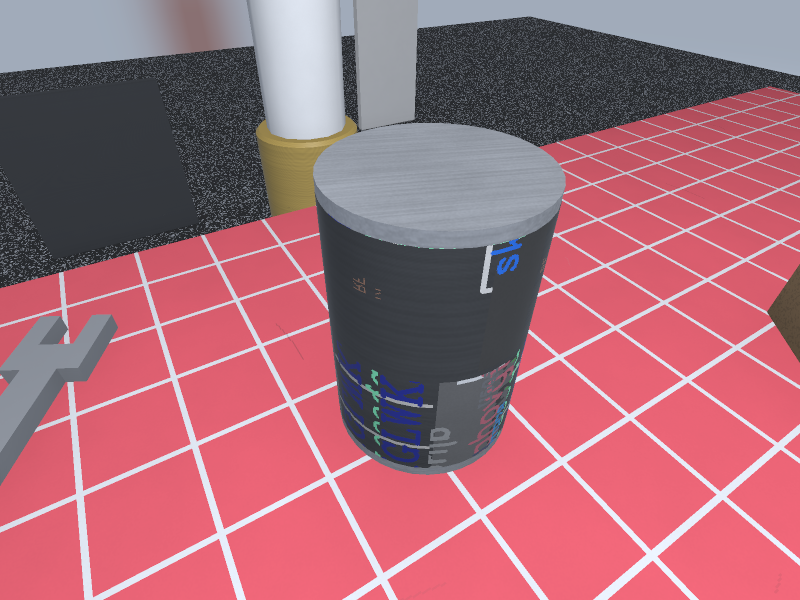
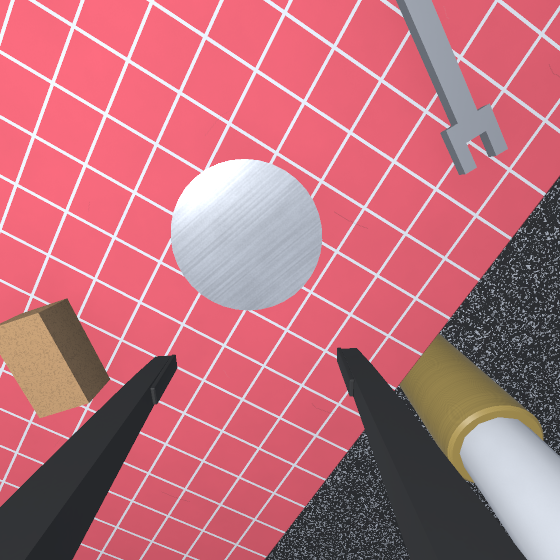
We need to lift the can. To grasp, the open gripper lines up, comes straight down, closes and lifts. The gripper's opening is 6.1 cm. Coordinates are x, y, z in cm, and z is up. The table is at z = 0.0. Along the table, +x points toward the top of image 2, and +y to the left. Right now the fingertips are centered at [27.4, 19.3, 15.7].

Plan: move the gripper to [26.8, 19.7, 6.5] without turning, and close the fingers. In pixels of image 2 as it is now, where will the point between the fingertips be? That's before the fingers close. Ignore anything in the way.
[259, 296]

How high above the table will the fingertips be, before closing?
6.5 cm

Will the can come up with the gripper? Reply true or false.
false

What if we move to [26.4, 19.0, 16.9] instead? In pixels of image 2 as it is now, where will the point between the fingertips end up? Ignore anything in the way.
[261, 400]

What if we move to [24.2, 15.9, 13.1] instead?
[330, 389]
